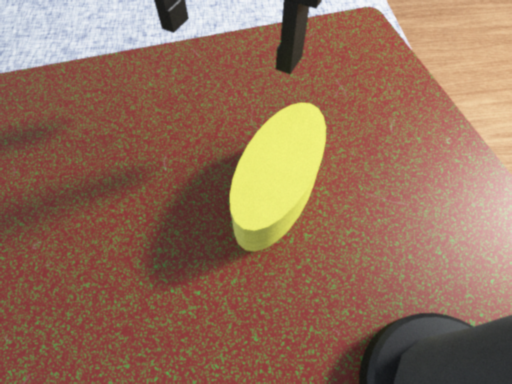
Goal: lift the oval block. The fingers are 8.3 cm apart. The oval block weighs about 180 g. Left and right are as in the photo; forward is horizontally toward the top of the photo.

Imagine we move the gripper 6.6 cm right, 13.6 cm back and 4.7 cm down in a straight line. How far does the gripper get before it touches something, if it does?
About 12.0 cm
